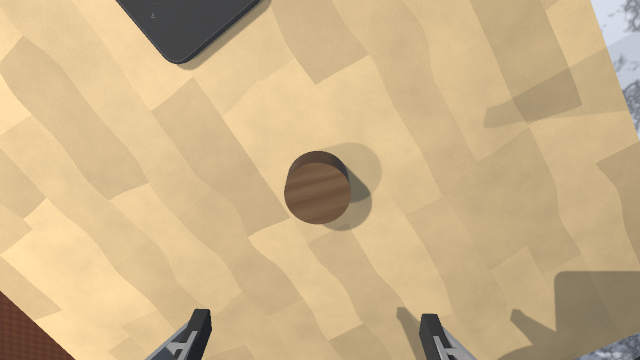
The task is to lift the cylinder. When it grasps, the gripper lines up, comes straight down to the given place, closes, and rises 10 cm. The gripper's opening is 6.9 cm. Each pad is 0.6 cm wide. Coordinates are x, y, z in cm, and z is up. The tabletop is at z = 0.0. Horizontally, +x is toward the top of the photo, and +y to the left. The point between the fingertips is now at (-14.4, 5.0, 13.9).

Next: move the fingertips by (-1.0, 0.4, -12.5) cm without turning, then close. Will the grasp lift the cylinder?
Yes.

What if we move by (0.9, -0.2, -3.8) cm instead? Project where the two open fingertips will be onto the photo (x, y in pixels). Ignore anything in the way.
(237, 238) and (404, 242)

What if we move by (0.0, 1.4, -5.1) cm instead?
(209, 241) and (362, 245)

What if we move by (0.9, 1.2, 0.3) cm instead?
(168, 302) and (386, 306)

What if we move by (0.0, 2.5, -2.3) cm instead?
(161, 278) and (341, 282)

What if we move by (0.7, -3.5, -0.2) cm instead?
(316, 296) and (525, 301)
